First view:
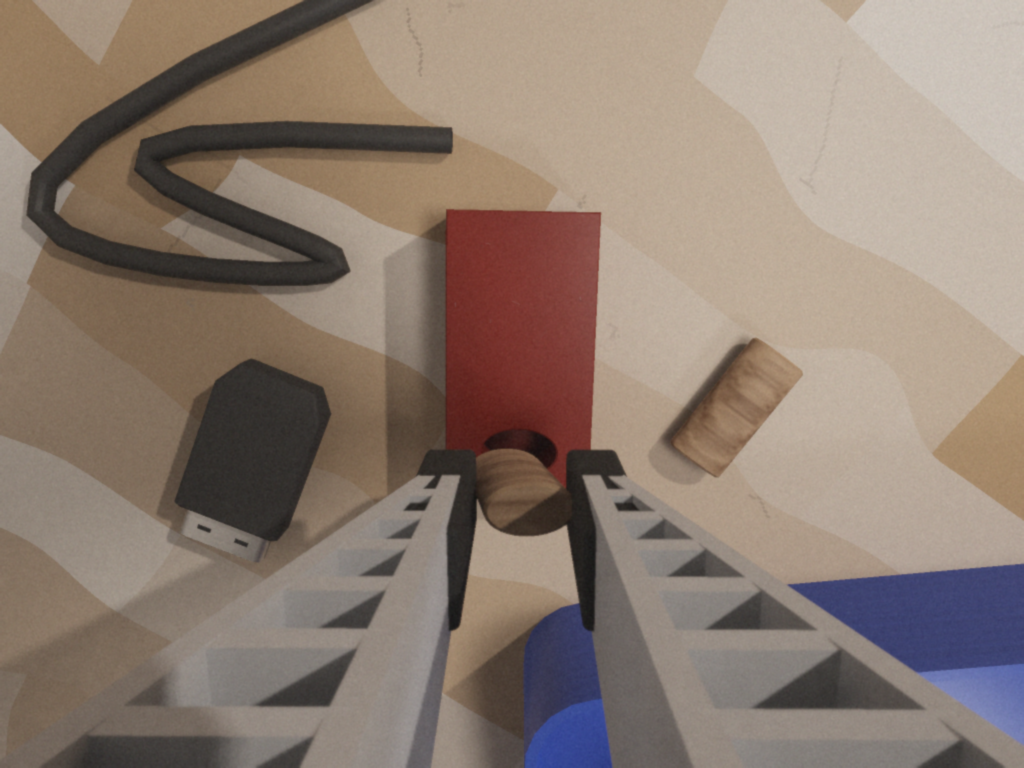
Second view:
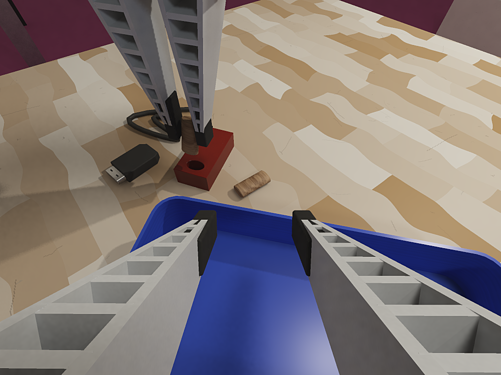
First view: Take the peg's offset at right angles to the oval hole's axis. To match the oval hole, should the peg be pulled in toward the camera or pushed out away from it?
Pushed out
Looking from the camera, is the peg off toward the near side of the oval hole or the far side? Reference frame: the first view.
Near side
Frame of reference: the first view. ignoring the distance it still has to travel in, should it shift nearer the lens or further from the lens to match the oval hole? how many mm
further from the lens, 1.0 mm
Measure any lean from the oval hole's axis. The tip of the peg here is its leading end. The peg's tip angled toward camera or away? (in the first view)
away
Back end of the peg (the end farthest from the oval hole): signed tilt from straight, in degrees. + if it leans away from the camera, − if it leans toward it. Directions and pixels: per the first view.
-7°
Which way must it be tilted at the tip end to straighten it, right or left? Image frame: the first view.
right
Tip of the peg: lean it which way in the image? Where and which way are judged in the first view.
Right
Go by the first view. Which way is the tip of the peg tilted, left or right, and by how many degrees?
Left, 8 degrees
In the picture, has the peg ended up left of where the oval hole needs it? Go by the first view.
Yes
